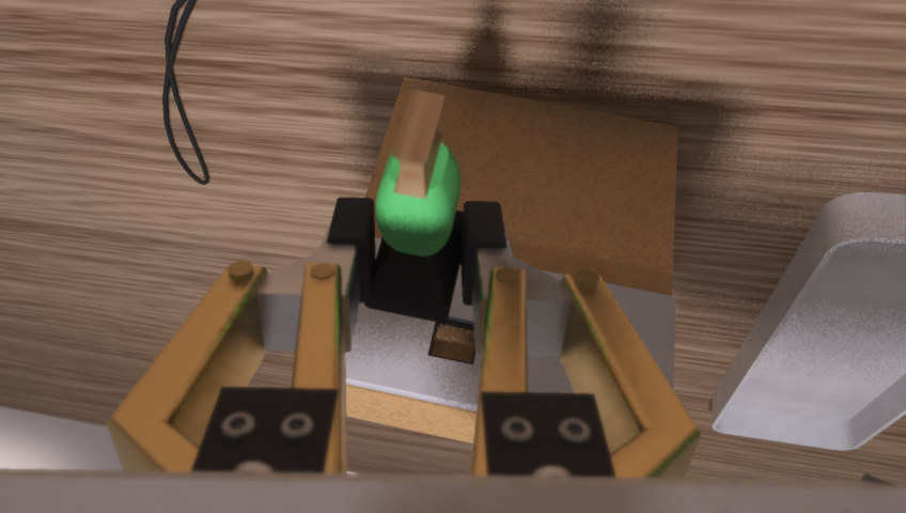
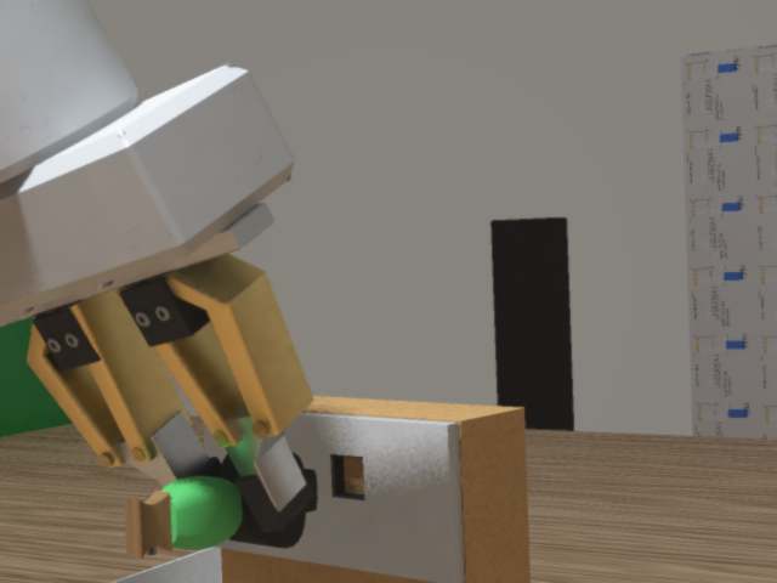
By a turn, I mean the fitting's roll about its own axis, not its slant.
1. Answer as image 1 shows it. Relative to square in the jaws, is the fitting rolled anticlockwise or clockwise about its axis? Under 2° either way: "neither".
clockwise
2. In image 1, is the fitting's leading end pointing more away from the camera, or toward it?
away
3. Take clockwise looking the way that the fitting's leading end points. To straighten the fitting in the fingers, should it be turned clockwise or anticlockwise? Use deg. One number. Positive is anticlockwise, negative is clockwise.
11
